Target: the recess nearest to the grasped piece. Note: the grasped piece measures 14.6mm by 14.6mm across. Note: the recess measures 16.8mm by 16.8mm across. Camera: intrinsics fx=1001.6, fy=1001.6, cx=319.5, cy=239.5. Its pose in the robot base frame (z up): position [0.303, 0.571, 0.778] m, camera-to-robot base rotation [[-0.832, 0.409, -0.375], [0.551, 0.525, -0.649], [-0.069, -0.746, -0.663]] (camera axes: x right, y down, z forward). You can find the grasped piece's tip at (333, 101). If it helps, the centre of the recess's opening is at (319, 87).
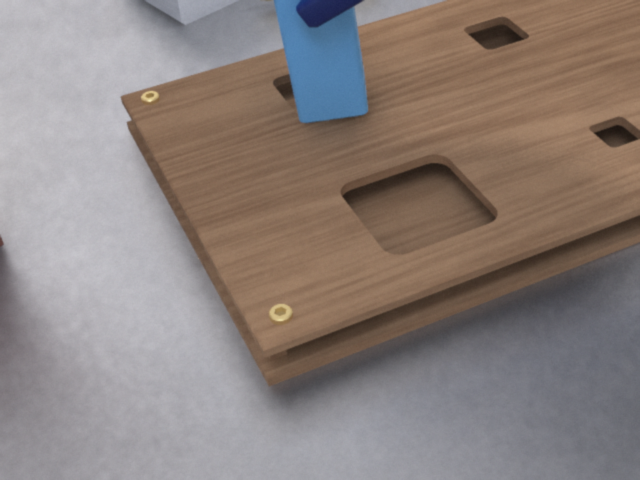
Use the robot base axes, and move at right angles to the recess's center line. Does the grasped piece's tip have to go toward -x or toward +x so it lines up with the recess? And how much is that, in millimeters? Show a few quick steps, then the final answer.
Move to the right ≈ -2.8 mm, along [-0.85, 0.52, 0.00]
Move away from the viewer ≈ 7.4 mm, along [-0.52, -0.85, 0.00]
x: -2.8 × -0.85 + 7.4 × -0.52 = -1.5 mm
Answer: 1.5 mm -x
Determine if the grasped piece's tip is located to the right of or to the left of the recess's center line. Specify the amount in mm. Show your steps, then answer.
Lower end at (333, 101), recess at (319, 87)
Gap along the axis ≈ 1.0 mm
Pushed straight in, it lands at (333, 105)
Its miss has a component of 13.1 px to the right
Scale that way ≈ 4.61 px/mm
Offset = 13.1 / 4.61 = 2.8 mm
Answer: 2.8 mm right
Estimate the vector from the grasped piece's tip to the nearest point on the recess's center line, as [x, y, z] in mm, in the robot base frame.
[-1.4, -7.8, 0.0]
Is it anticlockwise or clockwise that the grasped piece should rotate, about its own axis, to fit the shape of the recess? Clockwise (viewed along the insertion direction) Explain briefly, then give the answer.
Across its lower end, its midline runs from (304, 105) to (362, 97)
Matched to the recess, that would run from (306, 112) to (359, 90)
So it's rolled about 23° clockwise
Answer: anticlockwise
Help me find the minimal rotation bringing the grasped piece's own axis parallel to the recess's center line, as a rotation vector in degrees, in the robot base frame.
[0, -6, 0]
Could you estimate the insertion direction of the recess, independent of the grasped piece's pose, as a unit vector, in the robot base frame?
[0.00, 0.00, -1.00]
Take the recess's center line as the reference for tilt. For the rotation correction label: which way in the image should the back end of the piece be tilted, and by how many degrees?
Right, 5°
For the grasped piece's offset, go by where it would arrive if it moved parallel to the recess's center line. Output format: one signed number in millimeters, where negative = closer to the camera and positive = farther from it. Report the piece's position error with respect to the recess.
-7.4
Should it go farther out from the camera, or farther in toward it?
Farther out from the camera, 7.4 mm.
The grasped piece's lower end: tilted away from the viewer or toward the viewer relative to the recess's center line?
away
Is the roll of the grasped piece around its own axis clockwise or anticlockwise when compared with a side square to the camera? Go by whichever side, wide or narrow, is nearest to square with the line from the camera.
clockwise
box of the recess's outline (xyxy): [269, 59, 370, 117]
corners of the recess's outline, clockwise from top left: (269, 79), (337, 59), (370, 94), (299, 117)
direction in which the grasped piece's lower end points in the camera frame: [0.15, 0.70, 0.70]
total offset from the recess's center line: 8.0 mm
